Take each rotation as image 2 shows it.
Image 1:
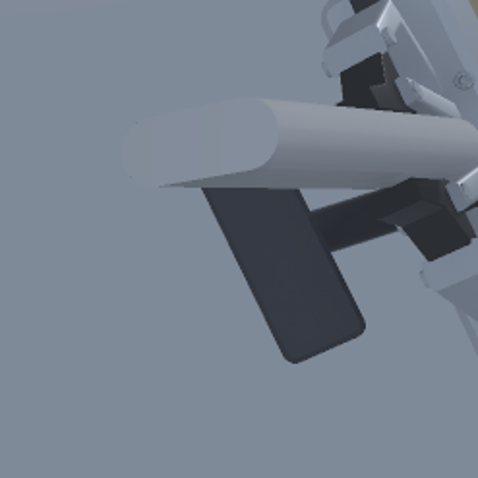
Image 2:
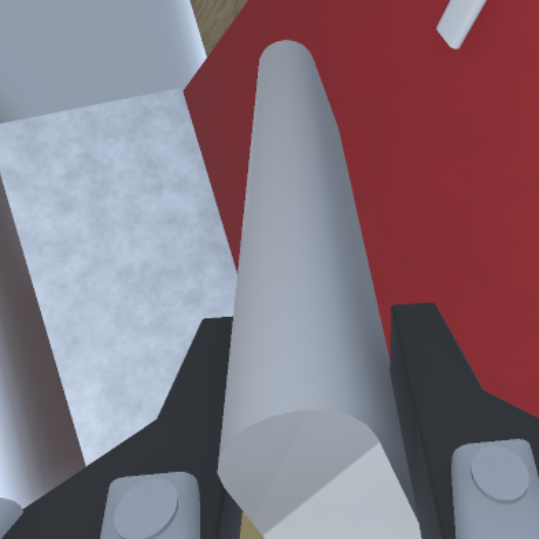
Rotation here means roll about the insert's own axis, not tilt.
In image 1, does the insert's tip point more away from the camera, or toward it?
toward

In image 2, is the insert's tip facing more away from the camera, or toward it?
away

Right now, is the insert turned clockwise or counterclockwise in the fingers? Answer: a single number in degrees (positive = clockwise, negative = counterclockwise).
-17
